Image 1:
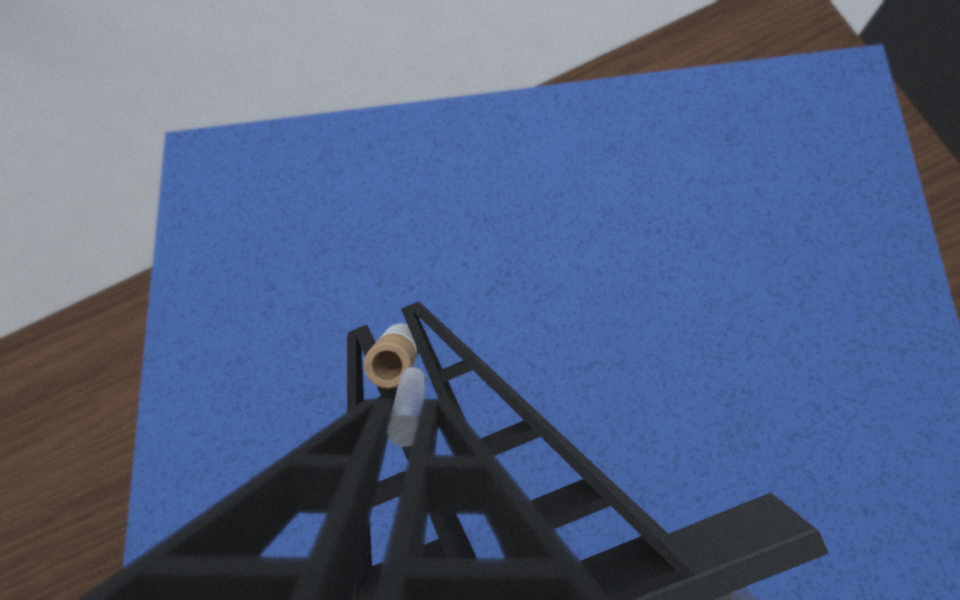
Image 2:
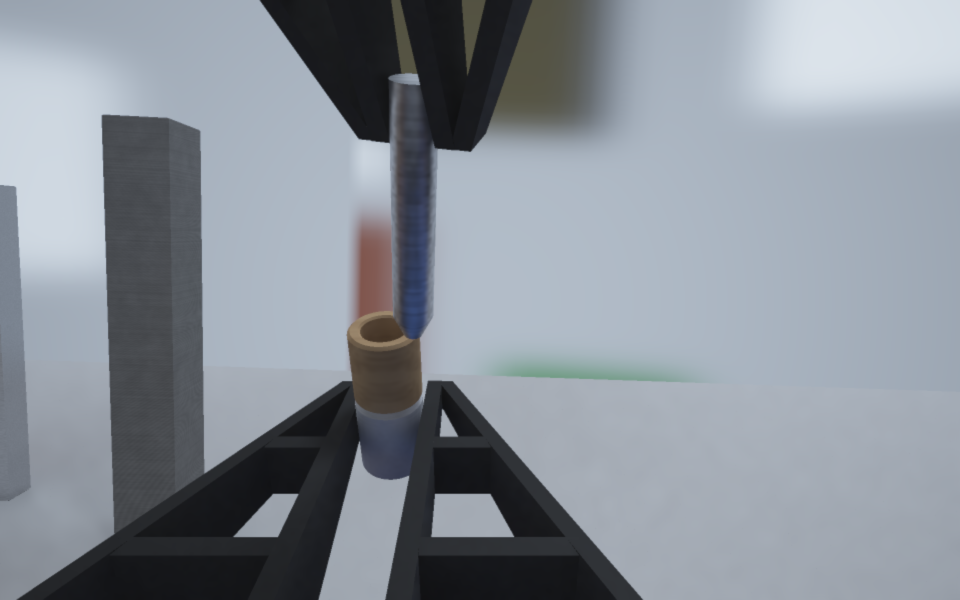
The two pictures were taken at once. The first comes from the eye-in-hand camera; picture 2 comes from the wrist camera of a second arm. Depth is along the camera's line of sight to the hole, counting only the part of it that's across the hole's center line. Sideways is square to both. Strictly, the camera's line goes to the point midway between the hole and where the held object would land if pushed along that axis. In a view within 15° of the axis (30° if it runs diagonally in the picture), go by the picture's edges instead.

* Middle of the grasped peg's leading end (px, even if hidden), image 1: (413, 375)
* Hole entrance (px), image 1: (387, 366)
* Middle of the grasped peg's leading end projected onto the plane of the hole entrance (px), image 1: (414, 373)
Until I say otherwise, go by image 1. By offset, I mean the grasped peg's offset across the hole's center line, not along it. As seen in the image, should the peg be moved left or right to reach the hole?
Left
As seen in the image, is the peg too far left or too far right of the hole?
Too far right
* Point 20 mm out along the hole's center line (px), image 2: (370, 180)
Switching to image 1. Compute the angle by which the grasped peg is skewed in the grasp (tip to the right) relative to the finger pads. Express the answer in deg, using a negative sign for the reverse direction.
-5
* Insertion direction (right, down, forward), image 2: [-0.01, 0.87, 0.50]
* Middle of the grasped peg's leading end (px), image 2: (413, 333)
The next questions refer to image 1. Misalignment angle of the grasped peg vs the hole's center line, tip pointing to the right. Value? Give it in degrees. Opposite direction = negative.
-4
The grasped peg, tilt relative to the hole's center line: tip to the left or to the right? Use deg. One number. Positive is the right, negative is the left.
-4
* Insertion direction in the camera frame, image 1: [0.00, -0.13, 0.99]
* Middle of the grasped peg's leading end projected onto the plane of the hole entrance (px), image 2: (413, 344)
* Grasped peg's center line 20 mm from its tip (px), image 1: (408, 408)
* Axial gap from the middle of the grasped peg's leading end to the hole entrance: 2 mm
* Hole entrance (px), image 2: (383, 328)
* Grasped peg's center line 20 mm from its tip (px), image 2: (413, 181)
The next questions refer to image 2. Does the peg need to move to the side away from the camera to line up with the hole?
Yes
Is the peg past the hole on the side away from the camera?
No
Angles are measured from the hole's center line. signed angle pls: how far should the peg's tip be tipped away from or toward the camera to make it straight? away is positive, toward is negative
-3°
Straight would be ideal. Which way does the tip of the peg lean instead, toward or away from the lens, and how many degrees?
Away from the lens, 3°
